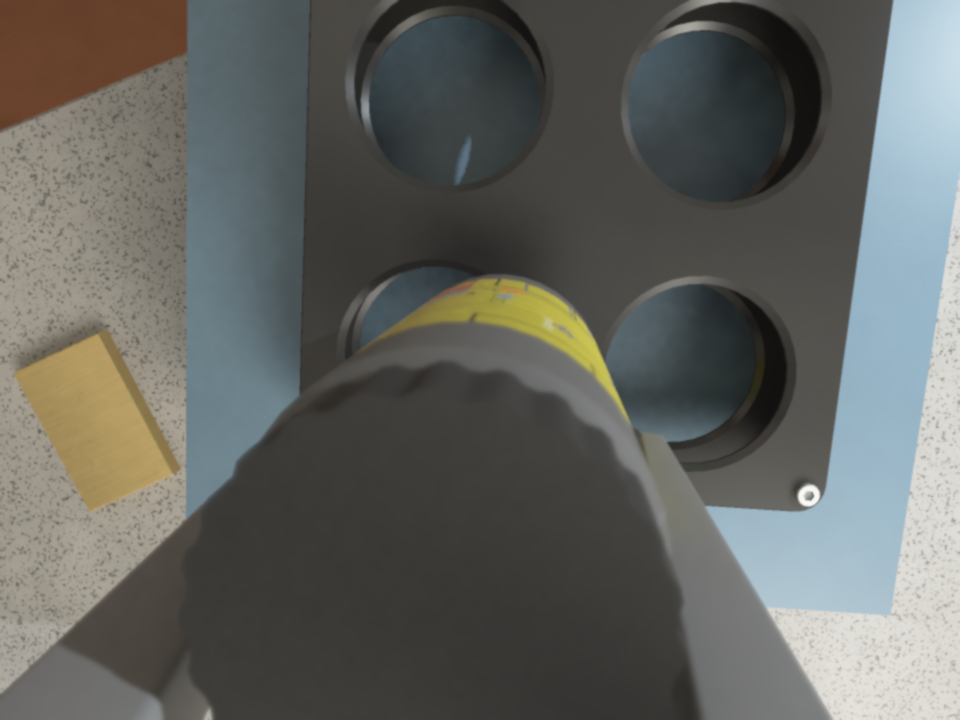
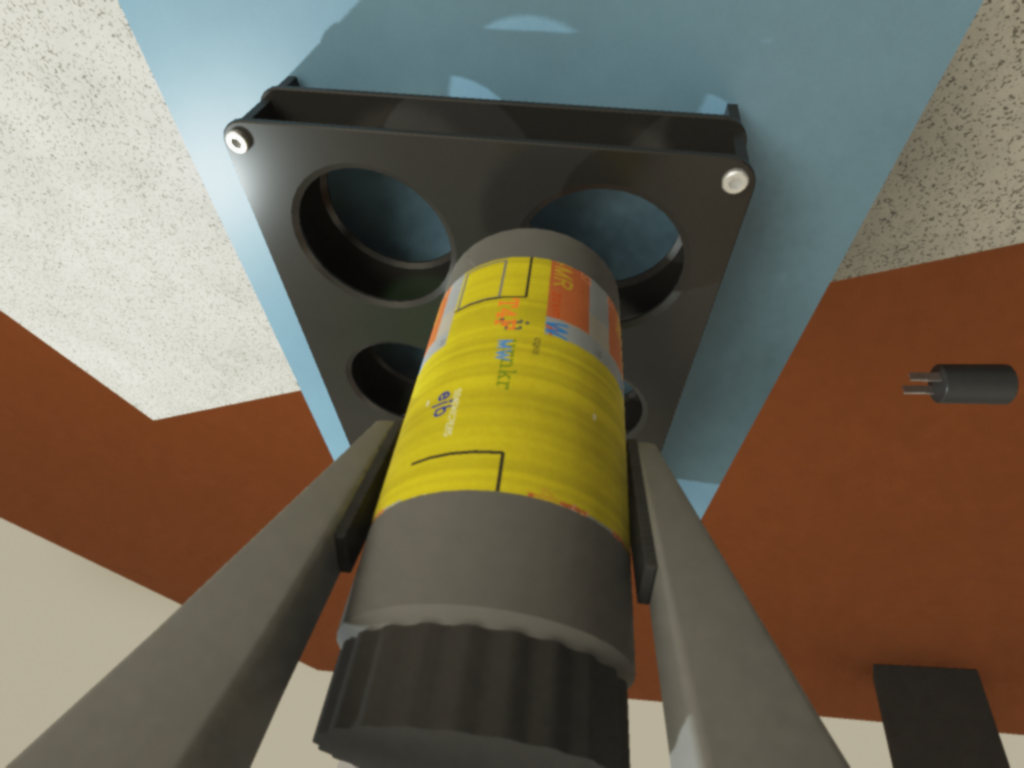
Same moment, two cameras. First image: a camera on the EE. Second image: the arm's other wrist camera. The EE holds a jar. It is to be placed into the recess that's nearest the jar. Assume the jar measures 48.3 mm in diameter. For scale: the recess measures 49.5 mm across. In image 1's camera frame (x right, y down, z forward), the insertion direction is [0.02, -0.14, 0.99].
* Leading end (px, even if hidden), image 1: (499, 372)
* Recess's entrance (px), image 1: (434, 359)
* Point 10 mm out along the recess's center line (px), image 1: (431, 364)
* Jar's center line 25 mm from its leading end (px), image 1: (492, 398)
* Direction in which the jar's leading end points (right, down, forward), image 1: [0.09, -0.19, 0.98]
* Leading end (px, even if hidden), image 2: (532, 300)
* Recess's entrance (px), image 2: (598, 266)
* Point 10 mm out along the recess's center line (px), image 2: (595, 287)
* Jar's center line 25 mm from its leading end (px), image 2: (524, 361)
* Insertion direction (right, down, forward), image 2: [0.18, -0.75, 0.64]
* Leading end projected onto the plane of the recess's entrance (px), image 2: (541, 261)
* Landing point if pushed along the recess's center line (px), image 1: (498, 361)
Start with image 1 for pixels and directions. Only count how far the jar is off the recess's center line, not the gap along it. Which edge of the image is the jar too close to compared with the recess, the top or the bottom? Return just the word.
bottom
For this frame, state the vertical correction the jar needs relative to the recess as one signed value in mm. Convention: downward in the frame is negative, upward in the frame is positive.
+0.7 mm
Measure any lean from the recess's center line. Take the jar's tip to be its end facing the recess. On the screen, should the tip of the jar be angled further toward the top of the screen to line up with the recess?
No
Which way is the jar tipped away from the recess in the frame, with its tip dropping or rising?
rising
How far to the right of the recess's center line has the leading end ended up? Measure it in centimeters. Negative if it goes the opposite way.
1.72
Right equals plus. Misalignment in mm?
17.2 mm
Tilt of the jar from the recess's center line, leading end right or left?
Right
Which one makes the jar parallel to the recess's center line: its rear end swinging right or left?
Right
